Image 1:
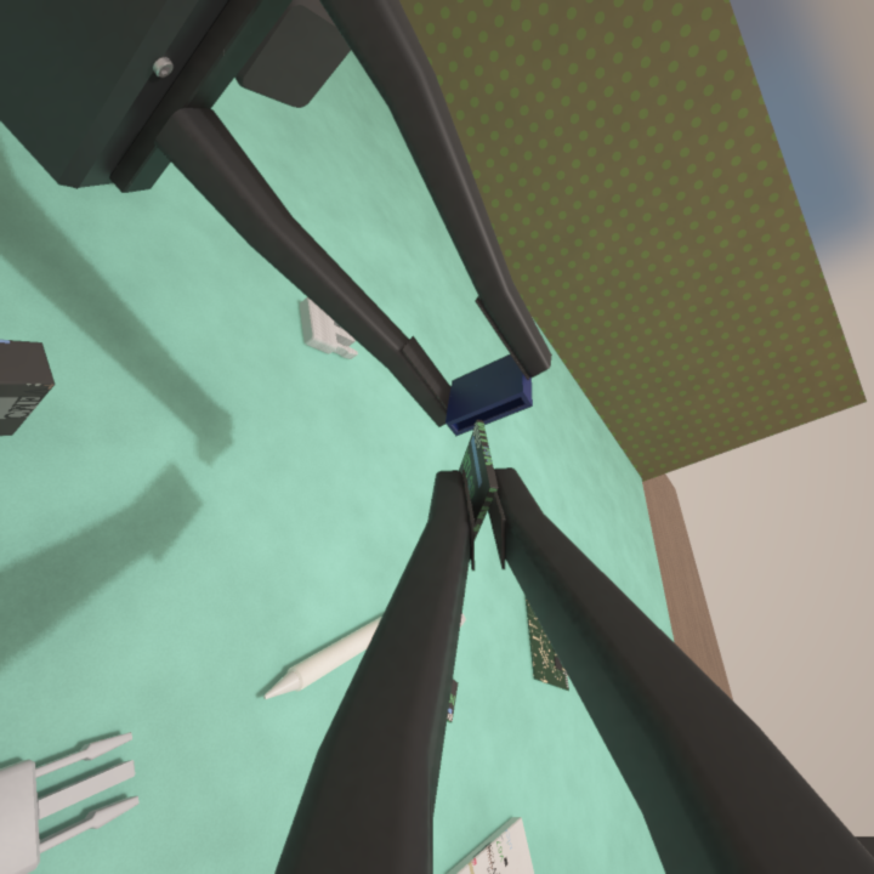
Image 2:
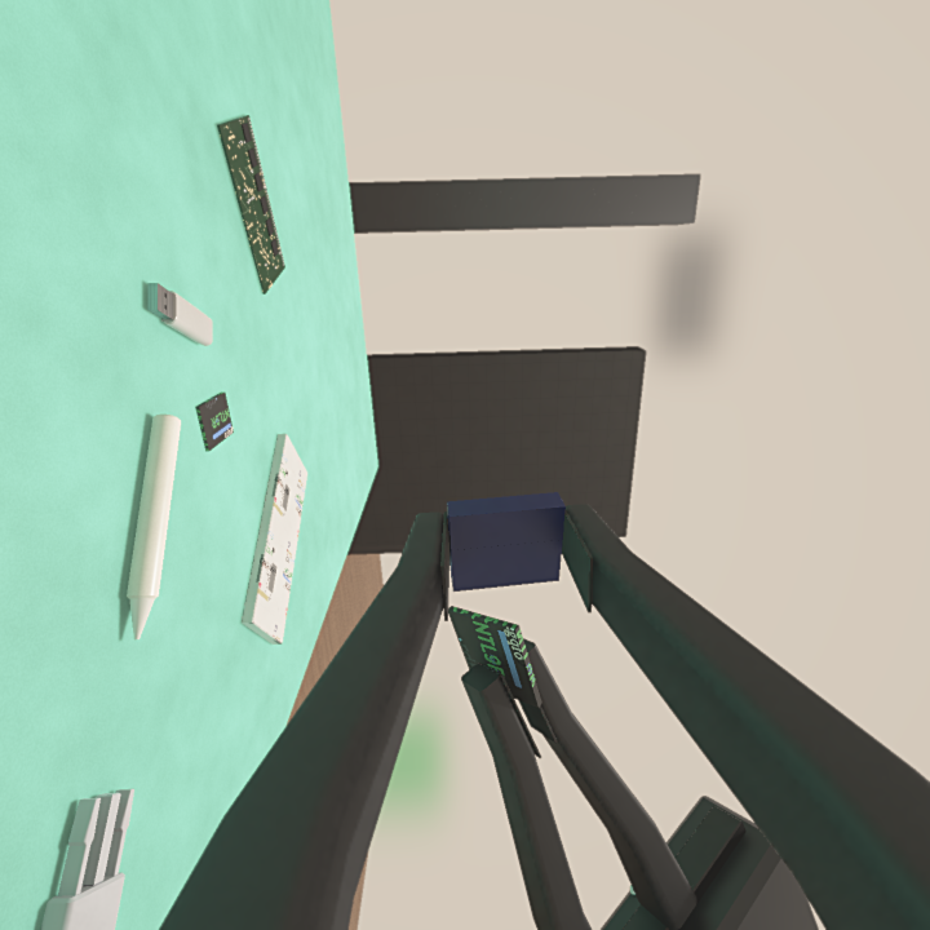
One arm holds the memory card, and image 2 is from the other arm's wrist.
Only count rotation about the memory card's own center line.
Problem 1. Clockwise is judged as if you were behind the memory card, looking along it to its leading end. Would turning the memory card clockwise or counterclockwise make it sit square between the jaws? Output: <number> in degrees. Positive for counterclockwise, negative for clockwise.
18
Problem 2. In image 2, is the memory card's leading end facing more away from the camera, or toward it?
Toward
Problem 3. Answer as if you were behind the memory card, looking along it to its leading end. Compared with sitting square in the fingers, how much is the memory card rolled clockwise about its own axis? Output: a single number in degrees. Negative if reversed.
18
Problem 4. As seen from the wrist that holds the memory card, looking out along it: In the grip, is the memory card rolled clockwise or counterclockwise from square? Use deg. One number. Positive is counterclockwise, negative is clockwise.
-18
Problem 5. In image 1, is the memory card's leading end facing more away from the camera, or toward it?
Away
